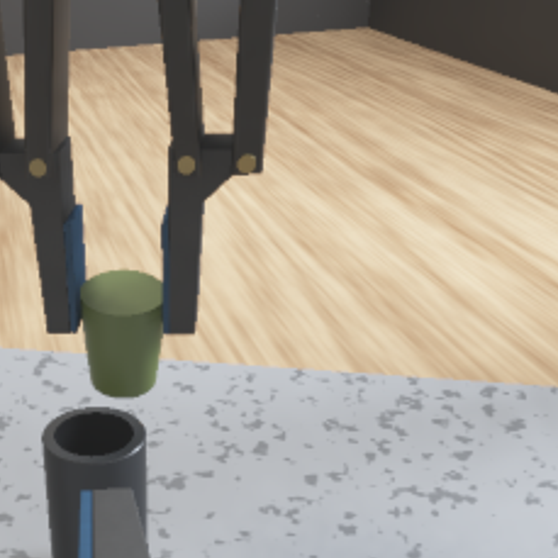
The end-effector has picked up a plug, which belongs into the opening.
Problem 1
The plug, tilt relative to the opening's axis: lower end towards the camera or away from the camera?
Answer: Away
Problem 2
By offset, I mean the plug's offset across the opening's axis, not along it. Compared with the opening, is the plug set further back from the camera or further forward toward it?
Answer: Further back
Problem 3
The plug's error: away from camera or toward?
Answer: Away from the camera.
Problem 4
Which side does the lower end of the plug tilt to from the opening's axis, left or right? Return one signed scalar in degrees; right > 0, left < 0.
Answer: -1
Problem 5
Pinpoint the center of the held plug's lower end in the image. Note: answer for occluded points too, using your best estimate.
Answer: x=123, y=378
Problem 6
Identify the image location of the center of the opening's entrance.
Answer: x=93, y=433
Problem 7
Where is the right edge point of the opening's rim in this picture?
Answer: x=133, y=431
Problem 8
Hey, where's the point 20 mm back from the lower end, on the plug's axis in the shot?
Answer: x=123, y=324
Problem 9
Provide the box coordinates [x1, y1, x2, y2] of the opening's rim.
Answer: [53, 412, 133, 456]
